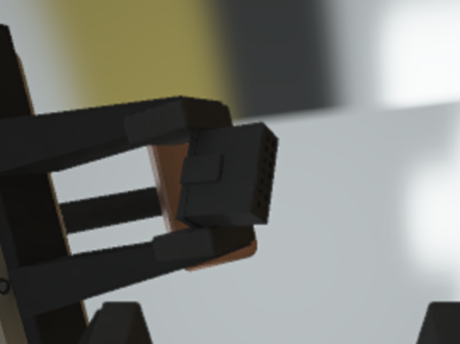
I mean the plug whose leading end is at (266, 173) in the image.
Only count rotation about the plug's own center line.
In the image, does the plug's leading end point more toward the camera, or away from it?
toward

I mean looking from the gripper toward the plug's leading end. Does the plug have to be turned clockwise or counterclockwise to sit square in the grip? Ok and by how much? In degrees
clockwise, 28°

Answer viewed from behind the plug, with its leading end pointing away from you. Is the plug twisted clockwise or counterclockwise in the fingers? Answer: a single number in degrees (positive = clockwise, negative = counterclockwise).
-28

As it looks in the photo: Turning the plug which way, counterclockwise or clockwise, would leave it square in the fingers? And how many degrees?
counterclockwise, 28°

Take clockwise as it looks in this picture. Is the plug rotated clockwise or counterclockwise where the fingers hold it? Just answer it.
clockwise
